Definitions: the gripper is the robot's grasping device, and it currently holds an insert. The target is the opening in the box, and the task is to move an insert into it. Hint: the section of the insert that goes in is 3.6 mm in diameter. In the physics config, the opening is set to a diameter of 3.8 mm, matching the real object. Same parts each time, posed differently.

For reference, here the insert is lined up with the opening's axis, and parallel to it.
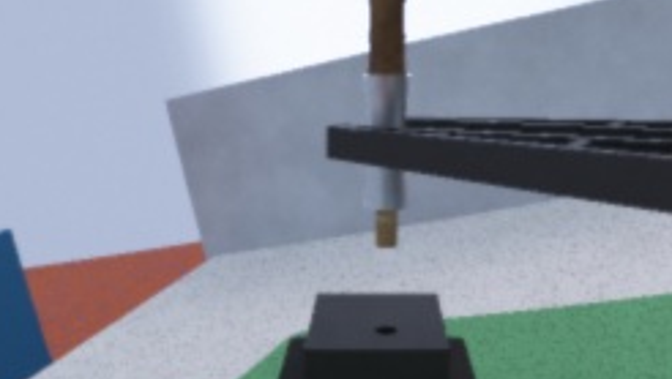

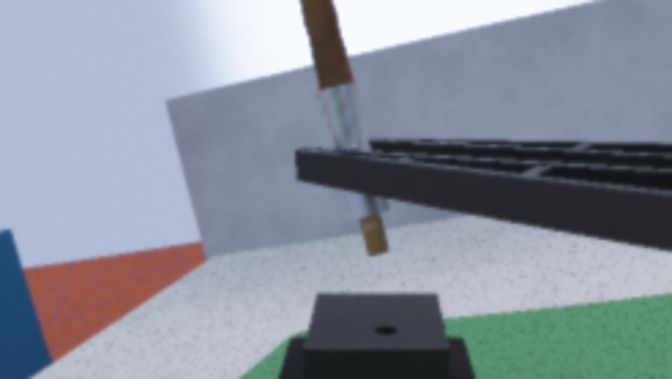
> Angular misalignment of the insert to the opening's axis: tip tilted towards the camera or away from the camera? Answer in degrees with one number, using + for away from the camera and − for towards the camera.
-9
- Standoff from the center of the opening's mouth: 13 mm

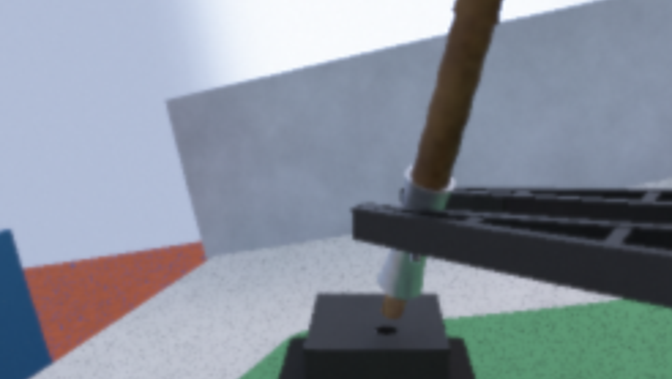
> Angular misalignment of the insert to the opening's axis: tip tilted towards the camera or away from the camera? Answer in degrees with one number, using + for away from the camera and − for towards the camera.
+24
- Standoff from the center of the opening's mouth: 3 mm

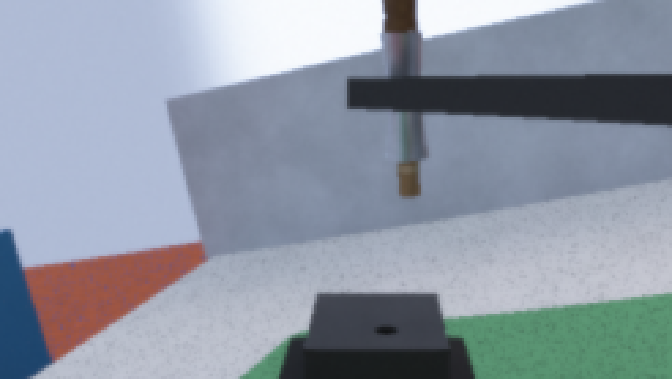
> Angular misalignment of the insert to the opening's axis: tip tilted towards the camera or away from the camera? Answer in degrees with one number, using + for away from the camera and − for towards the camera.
+4
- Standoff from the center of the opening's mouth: 21 mm

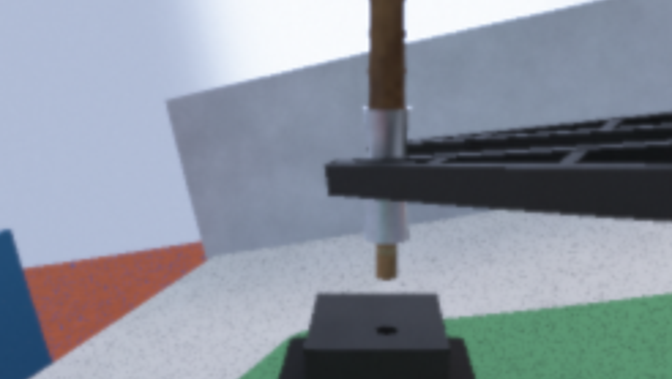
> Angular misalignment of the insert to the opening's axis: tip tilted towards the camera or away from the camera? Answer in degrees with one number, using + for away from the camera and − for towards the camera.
0
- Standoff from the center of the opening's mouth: 9 mm
